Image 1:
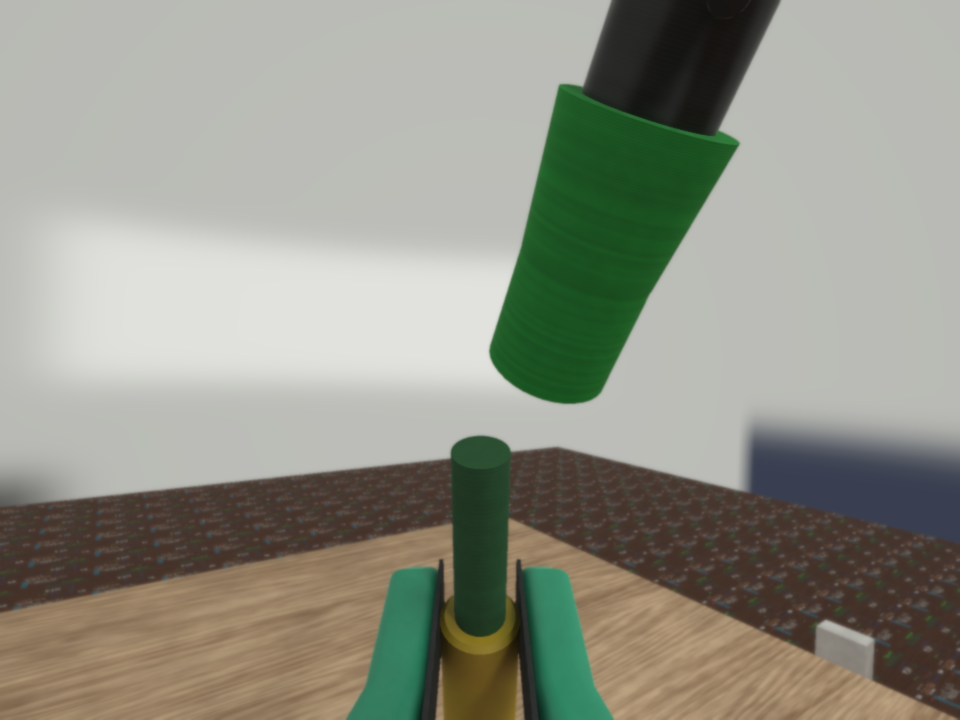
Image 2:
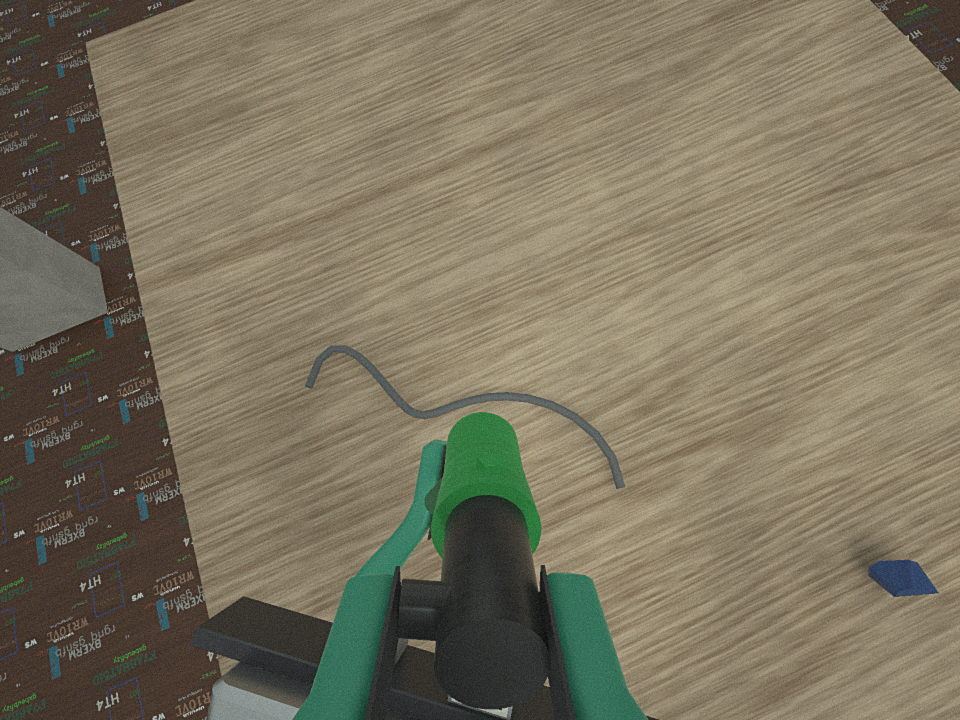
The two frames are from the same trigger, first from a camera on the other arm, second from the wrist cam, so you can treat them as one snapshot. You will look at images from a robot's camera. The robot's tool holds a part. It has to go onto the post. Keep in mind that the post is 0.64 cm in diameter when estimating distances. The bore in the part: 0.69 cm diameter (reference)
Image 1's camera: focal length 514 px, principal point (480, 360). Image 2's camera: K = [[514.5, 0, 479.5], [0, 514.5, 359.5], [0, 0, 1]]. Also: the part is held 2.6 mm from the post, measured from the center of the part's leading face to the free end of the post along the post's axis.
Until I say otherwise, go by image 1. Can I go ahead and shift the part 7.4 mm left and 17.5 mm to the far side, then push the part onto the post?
No. That move goes the wrong way. Swing the part's back end 15° left and 11° to the far side, pivoting on its leading end. Shift the part 7.4 mm left and 17.5 mm to the near side. Then guide it straight on.
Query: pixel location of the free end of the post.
(480, 451)
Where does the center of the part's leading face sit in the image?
(546, 365)
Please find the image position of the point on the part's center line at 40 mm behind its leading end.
(685, 18)
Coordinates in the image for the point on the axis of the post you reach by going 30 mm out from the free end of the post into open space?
(482, 144)
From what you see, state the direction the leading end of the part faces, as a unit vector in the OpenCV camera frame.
[-0.24, 0.79, 0.56]
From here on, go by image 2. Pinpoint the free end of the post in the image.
(437, 502)
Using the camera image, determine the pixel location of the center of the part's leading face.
(482, 444)
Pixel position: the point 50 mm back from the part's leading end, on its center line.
(490, 614)
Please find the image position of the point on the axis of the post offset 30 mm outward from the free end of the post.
(391, 557)
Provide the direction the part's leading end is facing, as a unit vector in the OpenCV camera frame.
[-0.02, -0.30, 0.95]
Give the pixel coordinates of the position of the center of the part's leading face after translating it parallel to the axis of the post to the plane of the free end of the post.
(484, 441)
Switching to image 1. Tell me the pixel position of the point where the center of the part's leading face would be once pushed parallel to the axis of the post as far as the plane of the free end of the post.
(545, 382)
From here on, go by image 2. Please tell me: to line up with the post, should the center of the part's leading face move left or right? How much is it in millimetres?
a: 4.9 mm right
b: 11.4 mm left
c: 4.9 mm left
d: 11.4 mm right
b
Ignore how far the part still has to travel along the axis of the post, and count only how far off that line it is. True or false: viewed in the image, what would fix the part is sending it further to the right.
False
